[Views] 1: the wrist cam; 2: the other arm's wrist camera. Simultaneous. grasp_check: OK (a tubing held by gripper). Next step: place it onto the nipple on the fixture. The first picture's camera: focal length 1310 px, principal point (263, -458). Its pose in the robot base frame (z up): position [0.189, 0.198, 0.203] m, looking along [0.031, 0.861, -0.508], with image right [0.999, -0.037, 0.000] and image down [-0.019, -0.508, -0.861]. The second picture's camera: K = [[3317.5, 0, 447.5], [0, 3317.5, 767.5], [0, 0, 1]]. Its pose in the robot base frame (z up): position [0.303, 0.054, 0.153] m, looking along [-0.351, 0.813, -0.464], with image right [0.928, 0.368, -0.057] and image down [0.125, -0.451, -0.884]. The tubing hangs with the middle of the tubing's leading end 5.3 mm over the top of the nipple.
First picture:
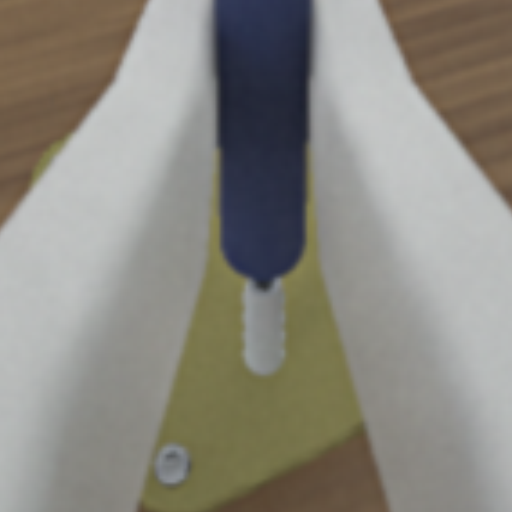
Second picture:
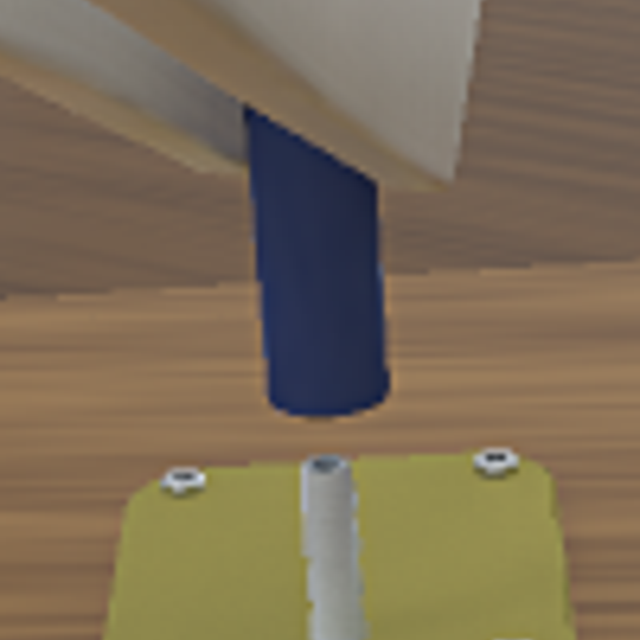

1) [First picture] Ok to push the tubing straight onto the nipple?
Not yet. Move the tubing 1.8 mm to the near side. Then slide it straight on.

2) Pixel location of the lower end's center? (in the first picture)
(263, 240)

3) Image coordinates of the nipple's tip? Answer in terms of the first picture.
(264, 280)

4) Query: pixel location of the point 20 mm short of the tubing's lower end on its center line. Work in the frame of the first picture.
(263, 133)

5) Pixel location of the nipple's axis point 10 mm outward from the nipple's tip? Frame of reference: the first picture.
(264, 231)

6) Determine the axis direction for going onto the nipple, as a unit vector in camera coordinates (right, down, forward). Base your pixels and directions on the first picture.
[0.00, 0.86, 0.51]

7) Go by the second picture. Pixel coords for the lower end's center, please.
(328, 397)

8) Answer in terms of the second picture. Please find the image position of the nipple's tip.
(326, 464)

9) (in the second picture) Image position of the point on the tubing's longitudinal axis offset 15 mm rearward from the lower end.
(316, 225)

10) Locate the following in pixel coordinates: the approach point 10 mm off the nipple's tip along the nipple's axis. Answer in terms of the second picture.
(317, 352)

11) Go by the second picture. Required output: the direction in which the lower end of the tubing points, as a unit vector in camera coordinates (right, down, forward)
[0.05, 0.89, 0.46]

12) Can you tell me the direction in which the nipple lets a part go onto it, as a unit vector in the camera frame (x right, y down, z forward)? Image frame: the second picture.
[0.06, 0.88, 0.46]

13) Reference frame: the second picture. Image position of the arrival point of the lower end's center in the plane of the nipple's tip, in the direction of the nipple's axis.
(333, 456)

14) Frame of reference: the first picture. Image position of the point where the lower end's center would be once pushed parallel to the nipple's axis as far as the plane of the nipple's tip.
(263, 266)
